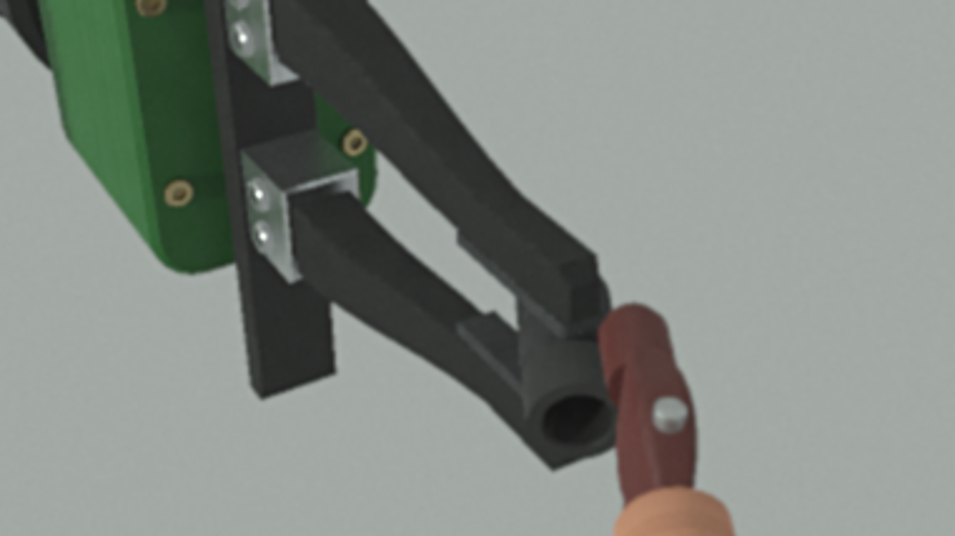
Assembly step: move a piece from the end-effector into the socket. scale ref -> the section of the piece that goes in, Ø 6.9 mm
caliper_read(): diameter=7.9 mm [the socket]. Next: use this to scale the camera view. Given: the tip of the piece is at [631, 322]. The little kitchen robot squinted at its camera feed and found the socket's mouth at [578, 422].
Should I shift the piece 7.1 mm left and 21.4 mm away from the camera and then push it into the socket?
Yes. It's already straight, so go ahead.
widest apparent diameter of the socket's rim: 70 px
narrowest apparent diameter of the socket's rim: 50 px
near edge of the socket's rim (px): [574, 397]
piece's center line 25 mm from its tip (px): [667, 505]
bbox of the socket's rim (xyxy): [544, 397, 613, 447]
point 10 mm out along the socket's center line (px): [587, 486]
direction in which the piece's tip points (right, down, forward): [0.01, -0.61, 0.79]
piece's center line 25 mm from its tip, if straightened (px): [665, 506]
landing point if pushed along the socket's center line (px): [620, 265]
